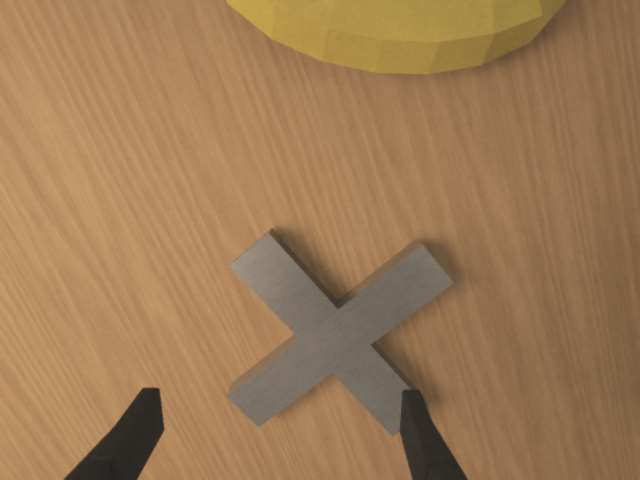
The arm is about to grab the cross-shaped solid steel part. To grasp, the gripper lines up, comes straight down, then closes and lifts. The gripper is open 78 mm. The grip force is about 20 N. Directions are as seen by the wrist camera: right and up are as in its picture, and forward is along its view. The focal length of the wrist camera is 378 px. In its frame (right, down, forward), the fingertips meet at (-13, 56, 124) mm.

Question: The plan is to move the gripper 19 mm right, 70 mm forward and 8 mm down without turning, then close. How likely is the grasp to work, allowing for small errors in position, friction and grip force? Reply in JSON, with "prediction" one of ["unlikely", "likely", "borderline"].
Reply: {"prediction": "borderline"}
